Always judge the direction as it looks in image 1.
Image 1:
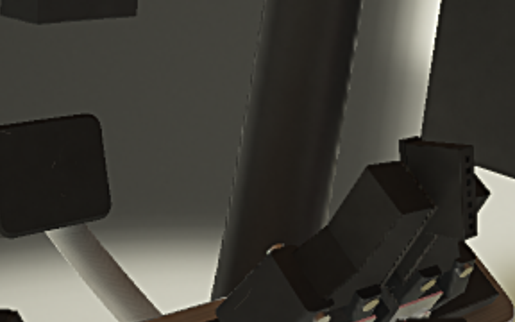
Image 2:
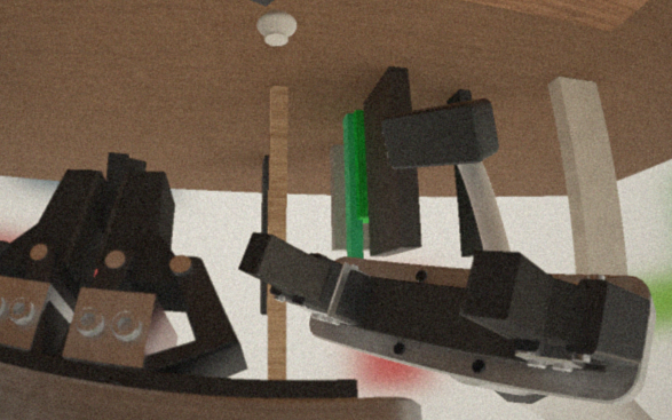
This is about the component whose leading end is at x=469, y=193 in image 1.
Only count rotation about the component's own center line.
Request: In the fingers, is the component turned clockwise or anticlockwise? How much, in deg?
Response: Anticlockwise, 4 degrees
